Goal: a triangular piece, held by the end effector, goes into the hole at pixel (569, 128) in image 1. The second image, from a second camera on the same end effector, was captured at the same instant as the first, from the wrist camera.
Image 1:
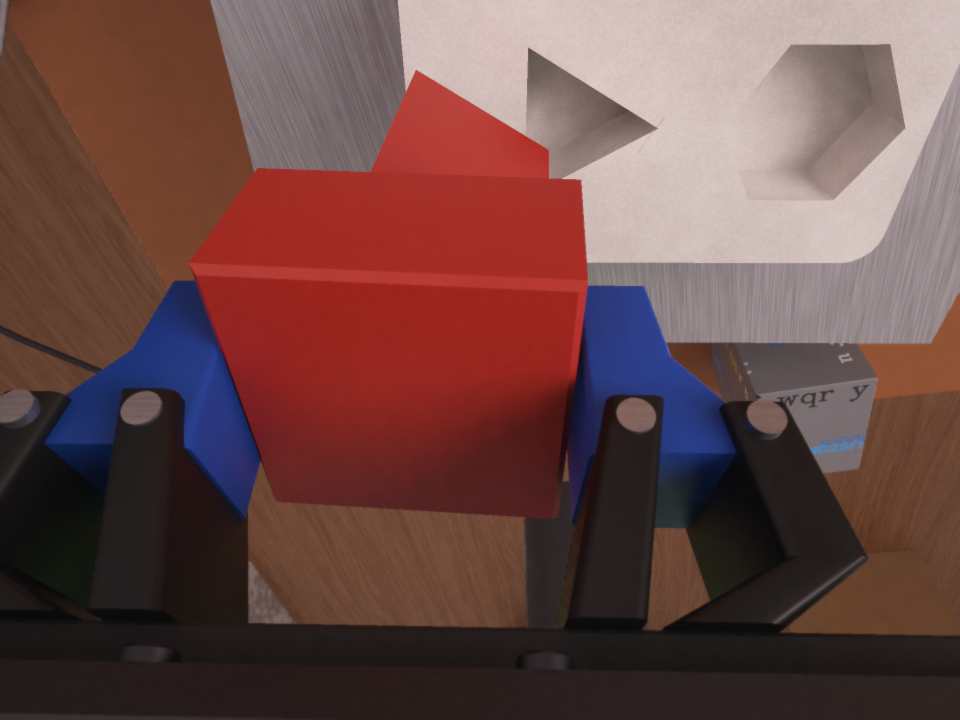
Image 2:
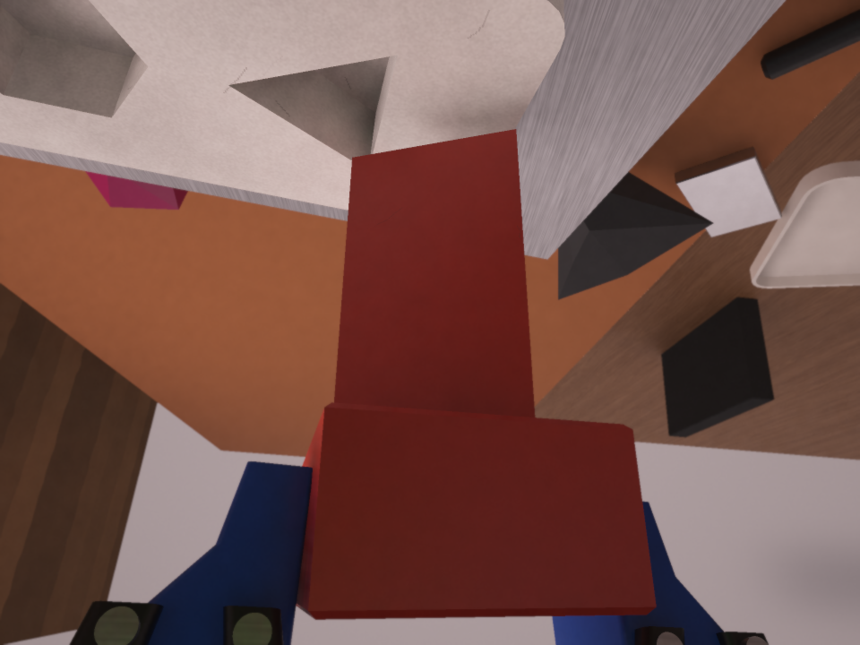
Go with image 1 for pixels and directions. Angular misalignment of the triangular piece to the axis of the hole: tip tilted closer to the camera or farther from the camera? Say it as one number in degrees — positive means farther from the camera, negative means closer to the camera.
-1

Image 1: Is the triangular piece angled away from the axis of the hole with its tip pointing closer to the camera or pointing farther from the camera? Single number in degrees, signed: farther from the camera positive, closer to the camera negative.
-1

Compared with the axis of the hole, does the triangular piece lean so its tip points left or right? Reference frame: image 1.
Right

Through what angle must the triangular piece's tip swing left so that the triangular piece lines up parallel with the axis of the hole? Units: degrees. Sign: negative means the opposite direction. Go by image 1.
3

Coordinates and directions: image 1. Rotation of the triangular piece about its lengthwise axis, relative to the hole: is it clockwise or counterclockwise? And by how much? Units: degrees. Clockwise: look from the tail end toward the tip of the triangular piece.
Clockwise, 1 degree
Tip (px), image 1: x=463, y=147
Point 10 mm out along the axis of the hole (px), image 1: x=573, y=145
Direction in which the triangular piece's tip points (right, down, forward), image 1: [0.07, -0.67, 0.74]
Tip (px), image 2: x=443, y=173
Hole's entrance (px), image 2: x=332, y=109
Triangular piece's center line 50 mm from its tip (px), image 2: x=443, y=393
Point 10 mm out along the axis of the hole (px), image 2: x=325, y=146
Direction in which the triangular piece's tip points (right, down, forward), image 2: [0.00, -0.92, 0.40]
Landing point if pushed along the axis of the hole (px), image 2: x=445, y=134
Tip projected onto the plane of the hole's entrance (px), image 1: x=465, y=129

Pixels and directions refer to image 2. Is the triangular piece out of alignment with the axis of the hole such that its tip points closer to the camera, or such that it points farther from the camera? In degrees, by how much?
Farther, 1 degree

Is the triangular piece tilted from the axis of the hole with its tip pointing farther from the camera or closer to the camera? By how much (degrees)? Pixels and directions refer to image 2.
Farther, 1 degree
